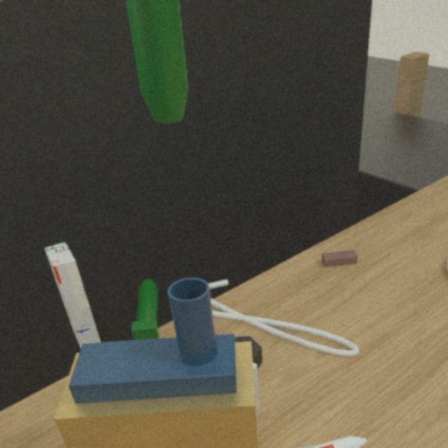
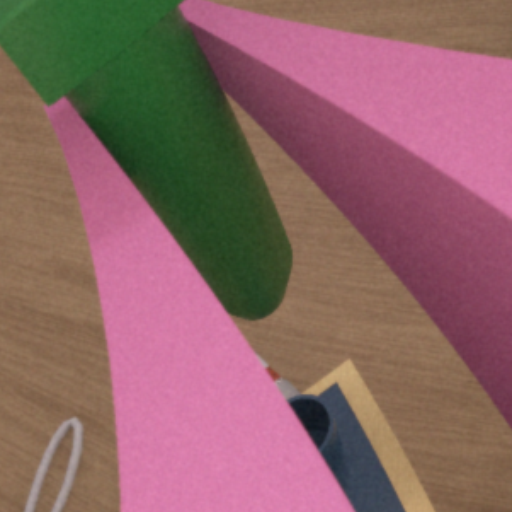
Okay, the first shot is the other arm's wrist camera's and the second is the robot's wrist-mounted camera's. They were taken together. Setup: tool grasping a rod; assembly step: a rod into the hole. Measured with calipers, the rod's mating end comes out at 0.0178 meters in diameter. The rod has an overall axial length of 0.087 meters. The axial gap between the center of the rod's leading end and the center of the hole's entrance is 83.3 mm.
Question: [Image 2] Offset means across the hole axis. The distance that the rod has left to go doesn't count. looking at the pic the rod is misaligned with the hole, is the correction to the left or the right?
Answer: to the left
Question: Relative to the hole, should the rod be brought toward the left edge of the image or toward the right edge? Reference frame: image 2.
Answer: It should be brought toward the left edge.
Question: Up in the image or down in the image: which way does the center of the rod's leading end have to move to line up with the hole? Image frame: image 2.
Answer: down
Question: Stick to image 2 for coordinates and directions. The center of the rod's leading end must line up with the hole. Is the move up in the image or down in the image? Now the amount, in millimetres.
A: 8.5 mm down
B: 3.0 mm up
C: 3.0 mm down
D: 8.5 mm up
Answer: C
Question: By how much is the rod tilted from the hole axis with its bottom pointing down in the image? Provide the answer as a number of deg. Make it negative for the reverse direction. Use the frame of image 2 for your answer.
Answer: 1.0
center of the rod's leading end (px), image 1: (168, 119)
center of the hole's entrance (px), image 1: (188, 289)
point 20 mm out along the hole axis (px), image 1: (183, 254)
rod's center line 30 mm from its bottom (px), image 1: (156, 30)
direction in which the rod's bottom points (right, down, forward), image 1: [0.03, 0.77, 0.63]
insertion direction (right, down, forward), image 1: [0.05, 0.77, 0.63]
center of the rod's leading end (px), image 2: (258, 292)
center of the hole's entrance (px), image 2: (298, 429)
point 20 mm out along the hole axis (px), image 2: (289, 411)
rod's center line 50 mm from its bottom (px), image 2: (174, 137)
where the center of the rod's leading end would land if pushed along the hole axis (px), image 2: (310, 409)
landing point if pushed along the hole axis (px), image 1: (194, 294)
